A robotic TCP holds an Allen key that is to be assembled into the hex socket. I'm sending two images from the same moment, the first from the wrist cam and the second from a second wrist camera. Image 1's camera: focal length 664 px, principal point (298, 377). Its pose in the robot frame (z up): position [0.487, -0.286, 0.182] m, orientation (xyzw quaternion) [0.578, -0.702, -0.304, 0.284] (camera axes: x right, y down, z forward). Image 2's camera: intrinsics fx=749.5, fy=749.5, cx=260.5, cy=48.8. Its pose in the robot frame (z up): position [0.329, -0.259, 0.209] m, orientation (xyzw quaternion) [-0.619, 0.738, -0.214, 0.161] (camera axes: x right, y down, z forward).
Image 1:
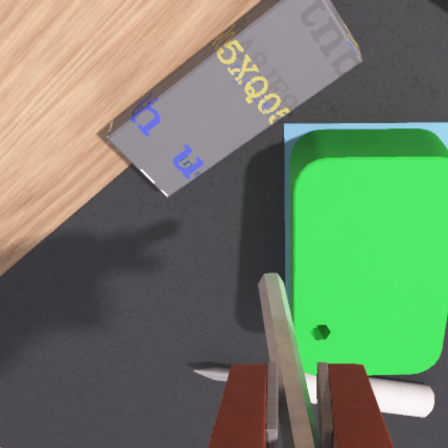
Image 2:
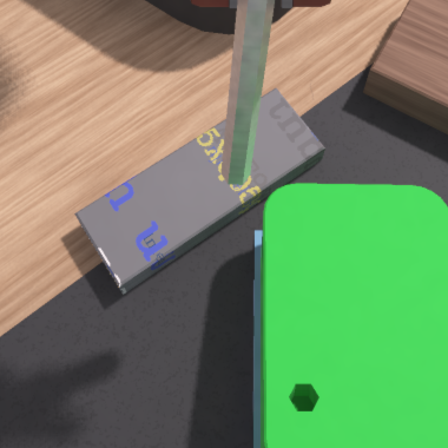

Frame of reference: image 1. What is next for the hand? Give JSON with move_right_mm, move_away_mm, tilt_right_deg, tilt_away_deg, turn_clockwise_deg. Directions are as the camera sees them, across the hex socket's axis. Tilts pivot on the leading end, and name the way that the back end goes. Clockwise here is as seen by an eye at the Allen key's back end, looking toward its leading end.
{"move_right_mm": 11.8, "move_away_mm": 34.4, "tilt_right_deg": -4, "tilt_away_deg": 2, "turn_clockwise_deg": 0}
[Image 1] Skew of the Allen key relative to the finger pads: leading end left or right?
left
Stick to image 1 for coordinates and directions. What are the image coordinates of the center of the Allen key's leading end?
(270, 282)
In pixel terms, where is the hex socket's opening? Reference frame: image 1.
(320, 332)
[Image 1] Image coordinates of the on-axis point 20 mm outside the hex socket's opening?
(326, 370)
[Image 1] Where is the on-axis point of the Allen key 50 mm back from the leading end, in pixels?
(294, 409)
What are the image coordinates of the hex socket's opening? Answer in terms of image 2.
(304, 397)
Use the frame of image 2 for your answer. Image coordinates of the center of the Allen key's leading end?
(235, 175)
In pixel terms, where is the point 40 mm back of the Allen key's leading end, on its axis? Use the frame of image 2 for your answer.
(252, 32)
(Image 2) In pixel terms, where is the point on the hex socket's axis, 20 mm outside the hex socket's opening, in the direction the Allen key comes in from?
(311, 358)
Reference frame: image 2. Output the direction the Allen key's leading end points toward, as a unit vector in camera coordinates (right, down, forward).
[-0.10, 0.72, 0.69]
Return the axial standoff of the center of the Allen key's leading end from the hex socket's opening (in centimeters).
3.1 cm
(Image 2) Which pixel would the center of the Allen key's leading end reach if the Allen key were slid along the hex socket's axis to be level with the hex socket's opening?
(234, 250)
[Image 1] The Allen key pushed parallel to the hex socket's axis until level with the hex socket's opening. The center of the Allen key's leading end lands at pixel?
(268, 229)
